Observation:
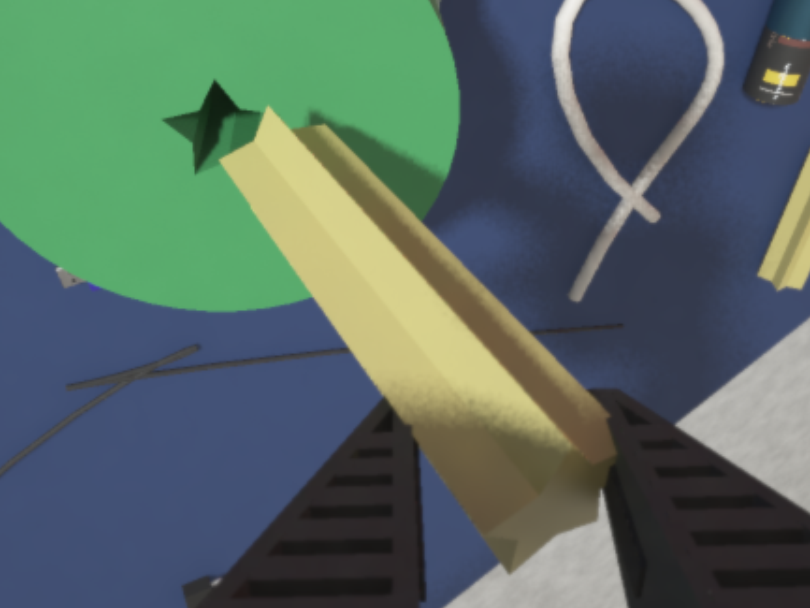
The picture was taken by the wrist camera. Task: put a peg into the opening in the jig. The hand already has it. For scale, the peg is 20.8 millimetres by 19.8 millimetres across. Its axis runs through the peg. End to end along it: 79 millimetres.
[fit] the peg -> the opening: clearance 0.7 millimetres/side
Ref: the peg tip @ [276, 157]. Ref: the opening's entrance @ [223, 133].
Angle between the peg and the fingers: 30°
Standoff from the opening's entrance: 16.4 mm
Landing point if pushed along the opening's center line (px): [280, 110]
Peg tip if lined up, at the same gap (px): [214, 180]
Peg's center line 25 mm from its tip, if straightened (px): [268, 247]
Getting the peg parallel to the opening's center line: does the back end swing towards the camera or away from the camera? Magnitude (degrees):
7° away
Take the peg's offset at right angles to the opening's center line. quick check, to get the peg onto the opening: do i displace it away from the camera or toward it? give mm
away from the camera, 7.3 mm
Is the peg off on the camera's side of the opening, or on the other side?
the camera's side
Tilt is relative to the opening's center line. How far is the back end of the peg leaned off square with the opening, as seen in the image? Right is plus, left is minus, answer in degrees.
25°
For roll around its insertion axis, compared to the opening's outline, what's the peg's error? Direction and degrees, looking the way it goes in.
Counterclockwise 2°
